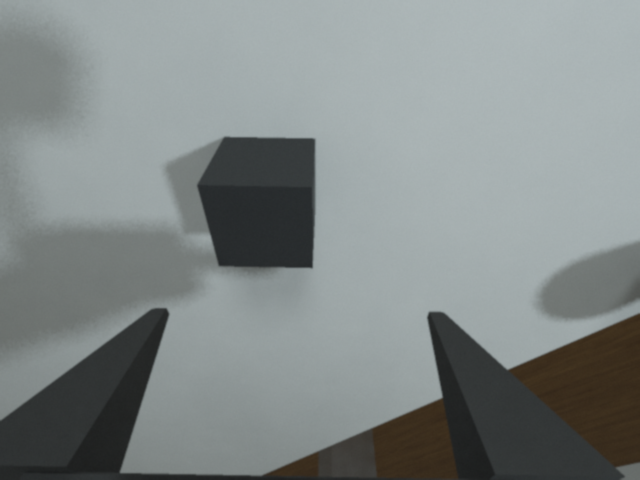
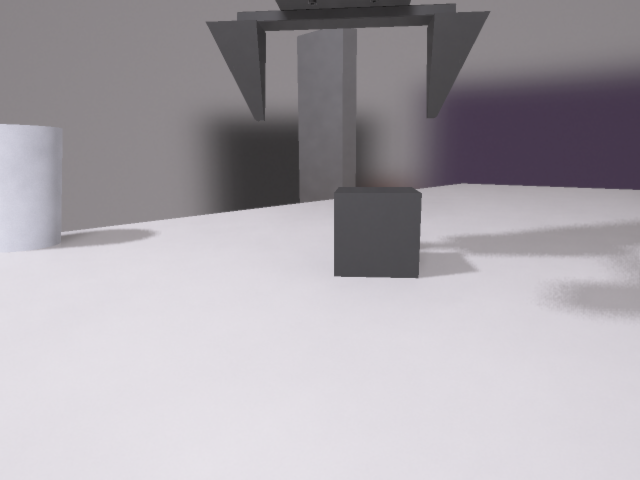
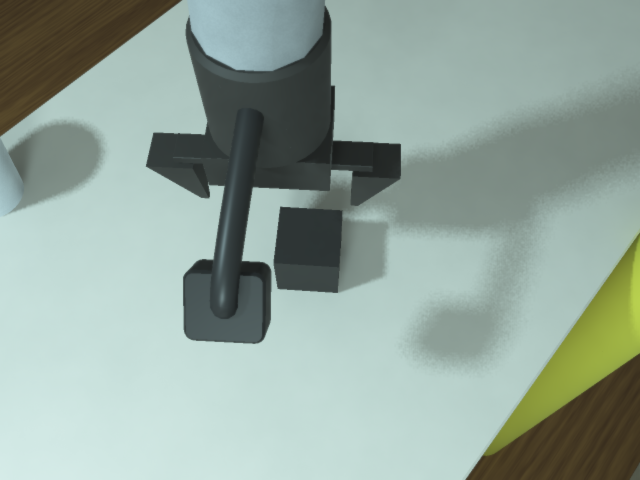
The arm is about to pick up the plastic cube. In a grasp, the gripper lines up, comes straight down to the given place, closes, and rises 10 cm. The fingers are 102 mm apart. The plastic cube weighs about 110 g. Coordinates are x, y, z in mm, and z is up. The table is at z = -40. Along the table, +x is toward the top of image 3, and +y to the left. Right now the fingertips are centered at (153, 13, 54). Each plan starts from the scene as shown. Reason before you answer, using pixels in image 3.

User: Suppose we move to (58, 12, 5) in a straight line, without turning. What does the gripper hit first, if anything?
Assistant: Path of the gripper's tip: (279, 199) to (281, 348)
Height above the table: 94 mm to 45 mm
Nothing is in the way.
Answer: Nothing

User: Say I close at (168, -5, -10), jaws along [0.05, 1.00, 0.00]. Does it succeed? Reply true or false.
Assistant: Open fingertips: (245, 222) and (369, 227)
Their height above the table: 30 mm
Way in: clear.
The fingers overlap it by 20 mm from their tips.
Width at the pads: 49 mm
Once gripped, the pads press on it head-on.
Weight: about 110 g
Center of mass: (309, 250), 21 mm horizontally from the middle of where it's gripped
The pads can hold that.
Answer: true

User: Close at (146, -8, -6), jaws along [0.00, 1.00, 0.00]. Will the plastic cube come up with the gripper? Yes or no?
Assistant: Open fingertips: (245, 245) and (373, 245)
Their height above the table: 34 mm
Way in: clear.
The fingers overlap it by 16 mm from their tips.
Width at the pads: 50 mm
Once gripped, the pads press on it about 5° from head-on.
Weight: about 110 g
Center of mass: (309, 250), 0 mm horizontally from the middle of where it's gripped
The pads can hold that.
Answer: Yes
